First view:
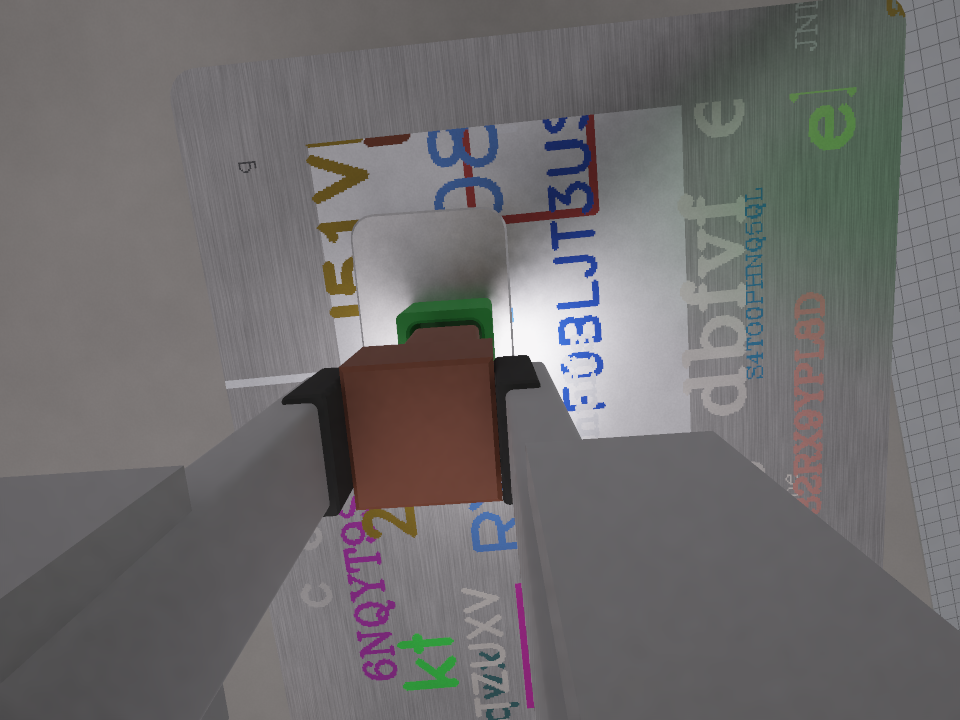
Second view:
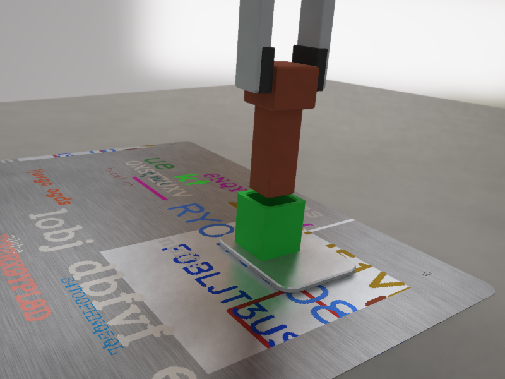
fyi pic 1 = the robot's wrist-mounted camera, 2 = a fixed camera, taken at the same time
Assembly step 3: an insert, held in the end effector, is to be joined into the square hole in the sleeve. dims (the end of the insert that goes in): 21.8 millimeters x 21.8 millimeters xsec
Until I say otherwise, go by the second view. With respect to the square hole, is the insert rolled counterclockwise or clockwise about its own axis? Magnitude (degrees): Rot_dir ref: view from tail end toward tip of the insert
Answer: 0°
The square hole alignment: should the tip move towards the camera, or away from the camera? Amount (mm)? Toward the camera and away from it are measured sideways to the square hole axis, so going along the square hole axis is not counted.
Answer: away, 1.0 mm
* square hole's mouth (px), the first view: (447, 357)
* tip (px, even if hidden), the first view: (448, 358)
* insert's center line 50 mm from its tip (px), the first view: (435, 398)
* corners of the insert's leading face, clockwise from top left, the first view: (416, 331), (475, 327), (479, 384), (422, 388)
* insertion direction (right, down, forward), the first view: [0.00, -0.20, 0.98]
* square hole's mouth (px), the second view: (271, 196)
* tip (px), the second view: (271, 191)
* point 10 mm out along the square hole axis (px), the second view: (272, 182)
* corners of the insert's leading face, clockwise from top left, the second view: (250, 188), (274, 184), (293, 193), (268, 198)
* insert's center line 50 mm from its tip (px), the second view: (278, 113)
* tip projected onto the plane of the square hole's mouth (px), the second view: (271, 197)
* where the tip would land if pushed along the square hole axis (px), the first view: (449, 355)
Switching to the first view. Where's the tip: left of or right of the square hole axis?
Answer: right
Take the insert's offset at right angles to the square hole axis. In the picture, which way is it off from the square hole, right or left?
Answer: right
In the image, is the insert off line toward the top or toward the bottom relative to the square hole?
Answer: Toward the top
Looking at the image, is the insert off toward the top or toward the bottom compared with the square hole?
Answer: It's off toward the top of the image.
